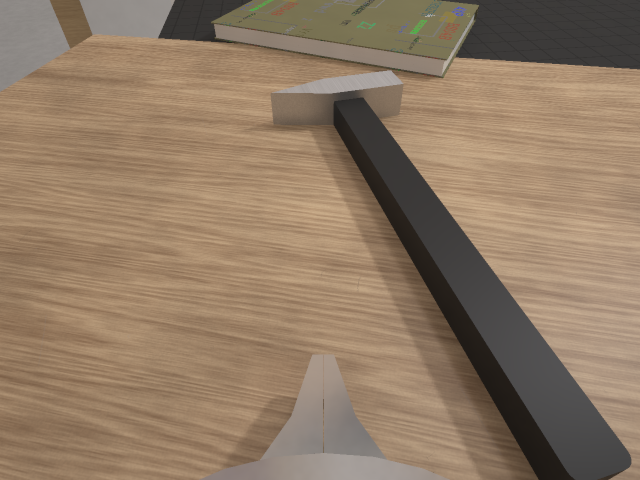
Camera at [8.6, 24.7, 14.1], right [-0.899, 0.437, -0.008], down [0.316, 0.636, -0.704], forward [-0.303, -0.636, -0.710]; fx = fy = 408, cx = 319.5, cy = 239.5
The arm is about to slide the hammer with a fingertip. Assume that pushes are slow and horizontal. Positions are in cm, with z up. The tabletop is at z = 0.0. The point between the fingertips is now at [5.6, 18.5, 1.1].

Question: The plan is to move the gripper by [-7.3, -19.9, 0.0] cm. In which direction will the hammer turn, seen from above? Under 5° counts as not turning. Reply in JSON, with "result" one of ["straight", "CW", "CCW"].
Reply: {"result": "CW"}

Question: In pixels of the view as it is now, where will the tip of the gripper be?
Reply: [291, 90]

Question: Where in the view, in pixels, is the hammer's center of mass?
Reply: [355, 112]

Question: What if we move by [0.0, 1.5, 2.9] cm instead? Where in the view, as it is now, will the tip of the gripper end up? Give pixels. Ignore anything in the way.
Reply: [347, 358]

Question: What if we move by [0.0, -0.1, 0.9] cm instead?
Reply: [321, 347]

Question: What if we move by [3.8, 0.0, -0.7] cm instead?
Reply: [220, 422]

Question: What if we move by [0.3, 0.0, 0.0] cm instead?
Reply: [314, 369]

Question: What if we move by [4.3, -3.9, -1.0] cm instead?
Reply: [179, 338]
